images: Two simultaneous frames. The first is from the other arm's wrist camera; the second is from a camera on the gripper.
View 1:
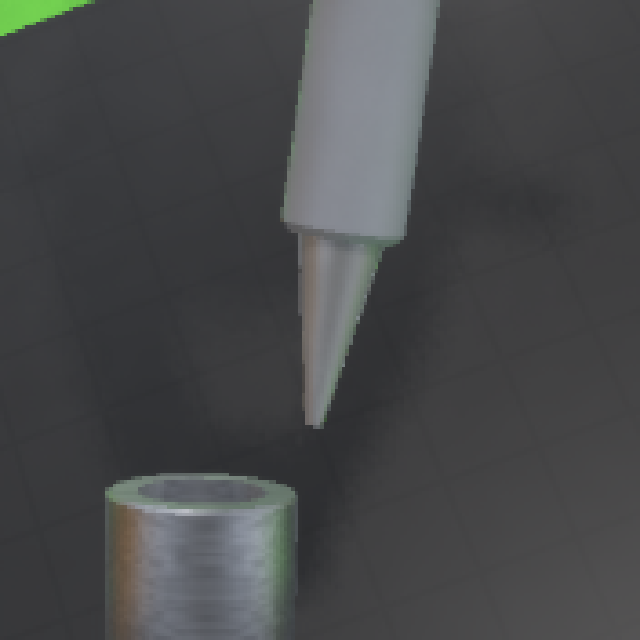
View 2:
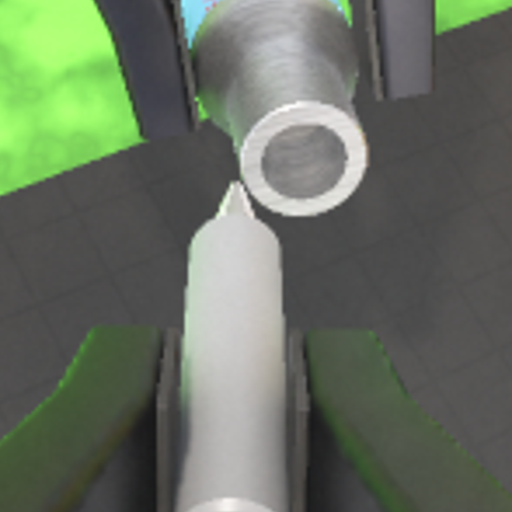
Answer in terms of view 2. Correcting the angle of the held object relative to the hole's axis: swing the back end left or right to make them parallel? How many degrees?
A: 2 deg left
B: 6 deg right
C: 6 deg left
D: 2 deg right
B

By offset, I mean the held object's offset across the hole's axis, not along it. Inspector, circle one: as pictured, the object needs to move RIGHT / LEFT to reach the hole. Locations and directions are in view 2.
Right

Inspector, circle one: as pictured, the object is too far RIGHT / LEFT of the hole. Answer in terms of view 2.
Left

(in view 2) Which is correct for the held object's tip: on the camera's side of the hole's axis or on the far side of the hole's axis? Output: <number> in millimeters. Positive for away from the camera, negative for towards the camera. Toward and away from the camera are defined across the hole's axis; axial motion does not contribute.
-3.2

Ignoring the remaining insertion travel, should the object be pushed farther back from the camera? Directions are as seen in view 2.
Yes.

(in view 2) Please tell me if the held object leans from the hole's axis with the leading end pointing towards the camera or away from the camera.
Away

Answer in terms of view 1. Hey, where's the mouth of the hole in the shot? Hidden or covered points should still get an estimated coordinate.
(202, 491)

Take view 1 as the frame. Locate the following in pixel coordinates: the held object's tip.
(313, 424)

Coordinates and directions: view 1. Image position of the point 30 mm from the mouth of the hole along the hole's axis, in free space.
(209, 217)

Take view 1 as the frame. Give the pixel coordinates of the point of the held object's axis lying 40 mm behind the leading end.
(368, 55)

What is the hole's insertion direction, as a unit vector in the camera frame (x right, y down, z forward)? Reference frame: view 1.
[-0.03, 0.98, 0.22]

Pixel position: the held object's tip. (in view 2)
(236, 186)

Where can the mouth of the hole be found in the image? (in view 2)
(304, 161)

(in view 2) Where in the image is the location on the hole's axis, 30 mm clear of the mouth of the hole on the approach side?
(334, 259)

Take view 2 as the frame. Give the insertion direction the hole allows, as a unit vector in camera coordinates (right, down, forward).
[-0.13, -0.50, 0.85]

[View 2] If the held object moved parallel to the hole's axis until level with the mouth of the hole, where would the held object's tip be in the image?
(231, 162)

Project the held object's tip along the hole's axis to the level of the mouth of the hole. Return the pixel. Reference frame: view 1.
(311, 497)

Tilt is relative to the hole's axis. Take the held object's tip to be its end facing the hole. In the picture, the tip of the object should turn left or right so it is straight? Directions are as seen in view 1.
right
